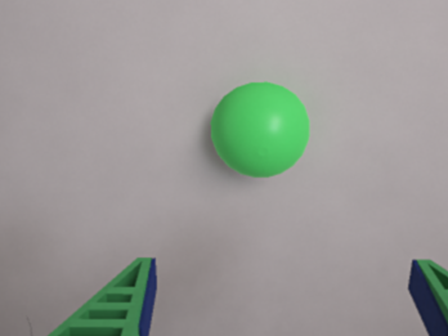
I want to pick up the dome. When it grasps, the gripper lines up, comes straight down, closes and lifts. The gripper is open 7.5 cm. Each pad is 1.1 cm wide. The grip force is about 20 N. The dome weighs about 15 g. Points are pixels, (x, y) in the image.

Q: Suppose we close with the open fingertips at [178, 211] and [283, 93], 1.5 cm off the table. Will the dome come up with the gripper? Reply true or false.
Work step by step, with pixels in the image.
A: Way in: clear.
The fingers overlap it by 0.8 cm from their tips.
They meet a corner or a slope.
That's too steep for friction to hold.
Answer: false
